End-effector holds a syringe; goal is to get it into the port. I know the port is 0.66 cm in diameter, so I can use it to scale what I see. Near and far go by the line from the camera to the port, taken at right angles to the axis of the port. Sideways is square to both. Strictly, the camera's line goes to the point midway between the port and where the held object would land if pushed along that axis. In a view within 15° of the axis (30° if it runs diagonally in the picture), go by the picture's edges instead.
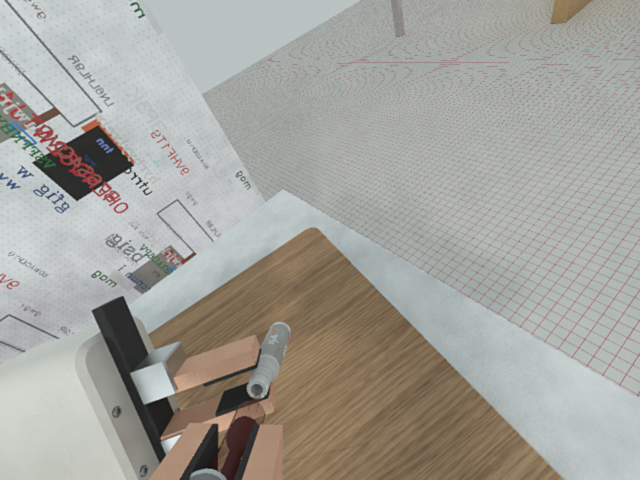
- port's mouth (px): (256, 389)
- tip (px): (257, 395)
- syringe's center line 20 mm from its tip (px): (247, 422)
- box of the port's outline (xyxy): [250, 383, 263, 395]
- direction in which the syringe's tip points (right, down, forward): [0.01, -0.04, 1.00]
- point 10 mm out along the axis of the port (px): (251, 402)
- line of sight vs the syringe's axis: 32°
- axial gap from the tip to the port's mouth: 7.9 mm
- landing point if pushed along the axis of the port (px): (261, 385)
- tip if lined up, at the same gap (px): (252, 400)
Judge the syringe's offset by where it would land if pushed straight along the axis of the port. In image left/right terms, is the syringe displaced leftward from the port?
No
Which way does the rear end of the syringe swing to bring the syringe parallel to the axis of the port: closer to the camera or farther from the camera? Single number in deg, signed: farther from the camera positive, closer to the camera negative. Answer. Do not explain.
6
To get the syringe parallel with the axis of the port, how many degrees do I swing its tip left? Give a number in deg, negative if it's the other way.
0
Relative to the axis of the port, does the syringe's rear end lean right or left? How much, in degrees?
0°
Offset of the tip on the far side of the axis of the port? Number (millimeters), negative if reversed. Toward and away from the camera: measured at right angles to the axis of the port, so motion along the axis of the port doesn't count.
-3.1
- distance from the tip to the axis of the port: 3.5 mm
